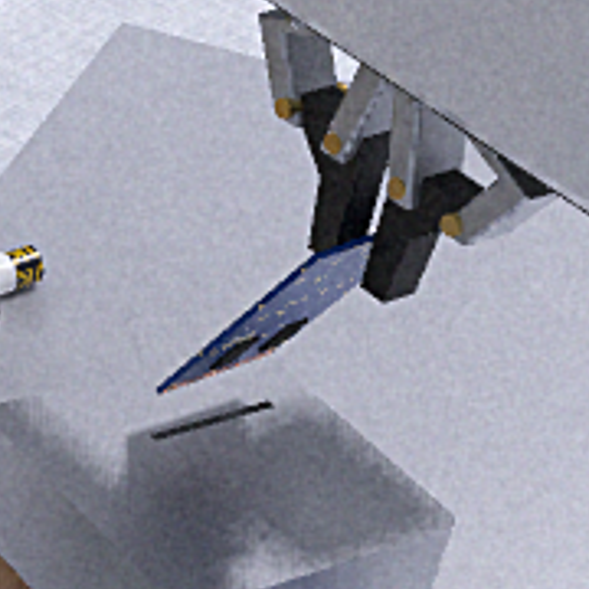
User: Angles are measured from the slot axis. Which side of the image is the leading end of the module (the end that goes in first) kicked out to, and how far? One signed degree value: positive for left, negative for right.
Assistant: 21°

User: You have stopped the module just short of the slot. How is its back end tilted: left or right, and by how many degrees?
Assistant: Right, 21°

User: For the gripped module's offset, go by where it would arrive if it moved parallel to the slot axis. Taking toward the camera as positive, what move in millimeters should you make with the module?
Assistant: 2.5 mm

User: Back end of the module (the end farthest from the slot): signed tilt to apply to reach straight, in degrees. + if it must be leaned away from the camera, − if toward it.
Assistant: 24°

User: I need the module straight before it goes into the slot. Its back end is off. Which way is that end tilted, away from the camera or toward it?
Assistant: Toward the camera.

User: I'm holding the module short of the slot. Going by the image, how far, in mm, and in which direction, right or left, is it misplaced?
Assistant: 2.3 mm, left

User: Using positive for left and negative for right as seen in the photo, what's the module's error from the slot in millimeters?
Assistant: +2.3 mm

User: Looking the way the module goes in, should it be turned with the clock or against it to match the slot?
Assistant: With it
